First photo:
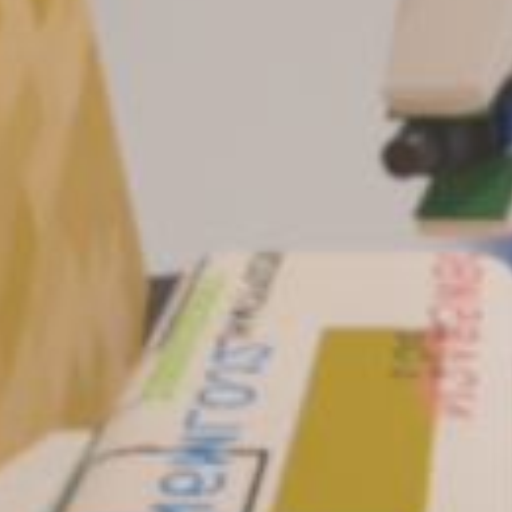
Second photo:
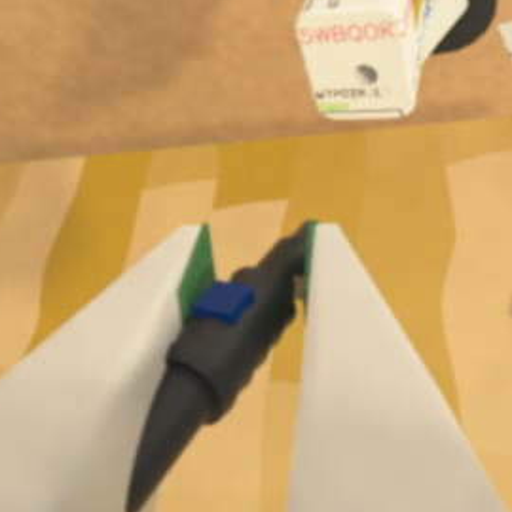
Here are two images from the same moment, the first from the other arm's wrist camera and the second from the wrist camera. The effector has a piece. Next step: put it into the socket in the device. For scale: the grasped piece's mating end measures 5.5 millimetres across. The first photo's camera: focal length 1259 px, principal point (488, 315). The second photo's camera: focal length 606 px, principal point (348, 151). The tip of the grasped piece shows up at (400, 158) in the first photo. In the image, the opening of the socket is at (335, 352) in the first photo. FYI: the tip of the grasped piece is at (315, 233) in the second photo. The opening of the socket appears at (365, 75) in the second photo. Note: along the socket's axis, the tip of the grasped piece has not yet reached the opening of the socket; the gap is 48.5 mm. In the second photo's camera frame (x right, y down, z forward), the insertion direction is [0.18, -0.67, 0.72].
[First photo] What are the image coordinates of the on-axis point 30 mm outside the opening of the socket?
(369, 217)
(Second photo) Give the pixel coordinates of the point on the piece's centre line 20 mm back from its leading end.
(255, 307)
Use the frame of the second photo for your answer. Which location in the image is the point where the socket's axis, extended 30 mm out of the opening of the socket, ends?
(339, 165)
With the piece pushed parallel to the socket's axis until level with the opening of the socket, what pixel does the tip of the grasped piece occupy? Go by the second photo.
(362, 68)
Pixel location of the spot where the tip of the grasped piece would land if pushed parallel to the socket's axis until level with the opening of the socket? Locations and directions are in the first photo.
(355, 355)
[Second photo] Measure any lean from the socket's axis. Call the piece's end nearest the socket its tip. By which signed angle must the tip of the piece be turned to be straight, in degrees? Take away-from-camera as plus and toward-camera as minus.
-13°
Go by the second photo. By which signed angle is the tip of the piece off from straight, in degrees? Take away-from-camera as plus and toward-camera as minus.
+13°
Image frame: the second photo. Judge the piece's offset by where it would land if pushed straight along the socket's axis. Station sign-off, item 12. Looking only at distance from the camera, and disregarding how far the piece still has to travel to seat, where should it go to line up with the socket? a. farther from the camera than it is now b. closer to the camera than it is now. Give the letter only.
a
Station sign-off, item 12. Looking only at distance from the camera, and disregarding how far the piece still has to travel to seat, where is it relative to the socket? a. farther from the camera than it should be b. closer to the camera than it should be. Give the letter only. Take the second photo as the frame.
b
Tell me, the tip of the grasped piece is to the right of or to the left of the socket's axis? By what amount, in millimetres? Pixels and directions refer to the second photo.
0.9 mm left
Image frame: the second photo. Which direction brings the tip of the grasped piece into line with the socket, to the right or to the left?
Right
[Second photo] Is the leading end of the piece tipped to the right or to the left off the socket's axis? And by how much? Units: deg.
15 degrees right
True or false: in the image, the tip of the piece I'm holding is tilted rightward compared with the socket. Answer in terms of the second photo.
True
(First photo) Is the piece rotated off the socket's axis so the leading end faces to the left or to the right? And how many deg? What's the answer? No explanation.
19 degrees left
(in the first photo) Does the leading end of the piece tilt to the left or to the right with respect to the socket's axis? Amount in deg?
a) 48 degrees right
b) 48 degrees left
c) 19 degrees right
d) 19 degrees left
d
